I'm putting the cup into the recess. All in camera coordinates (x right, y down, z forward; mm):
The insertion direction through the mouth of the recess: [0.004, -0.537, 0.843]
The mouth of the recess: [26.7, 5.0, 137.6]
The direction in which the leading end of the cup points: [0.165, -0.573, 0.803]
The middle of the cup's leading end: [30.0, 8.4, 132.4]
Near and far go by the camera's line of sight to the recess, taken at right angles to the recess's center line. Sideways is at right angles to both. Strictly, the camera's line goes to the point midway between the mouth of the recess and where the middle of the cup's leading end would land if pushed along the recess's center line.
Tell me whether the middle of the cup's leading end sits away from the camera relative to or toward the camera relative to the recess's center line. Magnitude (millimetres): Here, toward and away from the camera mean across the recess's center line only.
1 mm away
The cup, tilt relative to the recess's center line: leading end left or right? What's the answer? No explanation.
right
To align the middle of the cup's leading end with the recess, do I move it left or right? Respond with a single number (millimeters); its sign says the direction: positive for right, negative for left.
-3
